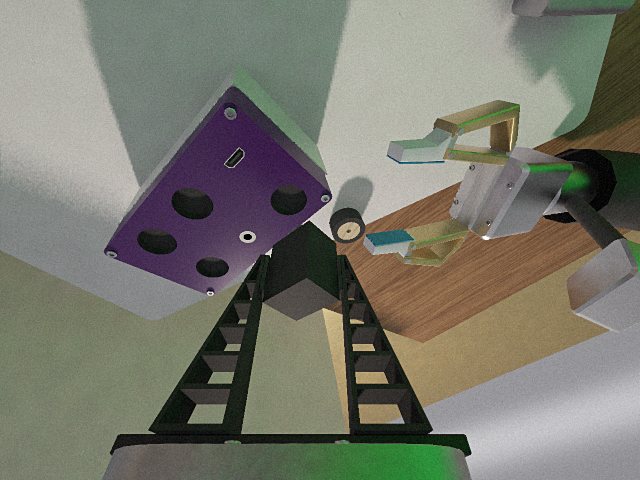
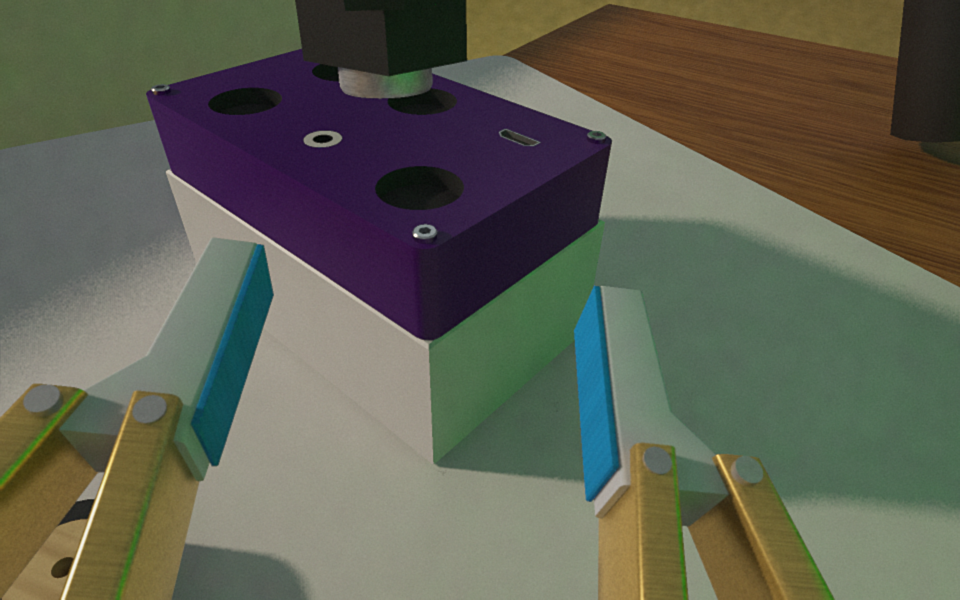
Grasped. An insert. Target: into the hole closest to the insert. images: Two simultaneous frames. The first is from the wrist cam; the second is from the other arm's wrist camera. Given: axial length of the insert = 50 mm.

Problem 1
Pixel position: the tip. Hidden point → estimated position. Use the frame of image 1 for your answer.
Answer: (304, 237)
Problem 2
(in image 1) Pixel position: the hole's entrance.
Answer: (288, 200)
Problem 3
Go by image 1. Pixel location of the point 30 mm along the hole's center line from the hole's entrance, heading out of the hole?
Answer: (292, 227)
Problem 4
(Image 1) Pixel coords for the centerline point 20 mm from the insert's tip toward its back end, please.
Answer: (303, 259)
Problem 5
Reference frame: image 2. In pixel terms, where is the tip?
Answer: (387, 88)
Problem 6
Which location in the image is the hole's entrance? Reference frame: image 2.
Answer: (419, 186)
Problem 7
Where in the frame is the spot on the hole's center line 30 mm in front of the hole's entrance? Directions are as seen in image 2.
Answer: (415, 87)
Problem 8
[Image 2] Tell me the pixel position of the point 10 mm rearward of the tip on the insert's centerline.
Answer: (383, 46)
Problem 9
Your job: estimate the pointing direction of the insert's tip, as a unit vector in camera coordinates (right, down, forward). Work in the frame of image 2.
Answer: [0.01, 0.86, 0.51]
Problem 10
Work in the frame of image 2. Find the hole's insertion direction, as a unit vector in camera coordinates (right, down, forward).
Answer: [-0.02, 0.77, 0.64]
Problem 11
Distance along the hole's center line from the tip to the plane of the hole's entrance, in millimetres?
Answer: 32.7 mm
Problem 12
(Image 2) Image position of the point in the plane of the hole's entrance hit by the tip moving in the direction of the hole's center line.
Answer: (395, 200)
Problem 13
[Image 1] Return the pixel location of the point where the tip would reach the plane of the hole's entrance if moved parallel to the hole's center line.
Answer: (299, 208)
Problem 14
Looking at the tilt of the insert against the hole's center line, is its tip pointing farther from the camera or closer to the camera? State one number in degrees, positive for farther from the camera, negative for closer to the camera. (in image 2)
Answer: -9
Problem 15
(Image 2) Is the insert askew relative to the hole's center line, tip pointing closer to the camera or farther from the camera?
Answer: closer
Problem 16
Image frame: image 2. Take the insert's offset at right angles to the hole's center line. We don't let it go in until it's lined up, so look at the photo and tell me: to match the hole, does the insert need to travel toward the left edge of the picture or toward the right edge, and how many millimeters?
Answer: Toward the right edge, 7.3 mm
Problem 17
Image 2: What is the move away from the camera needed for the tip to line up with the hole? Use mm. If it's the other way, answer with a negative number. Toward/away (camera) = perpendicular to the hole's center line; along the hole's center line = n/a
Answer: 7.5
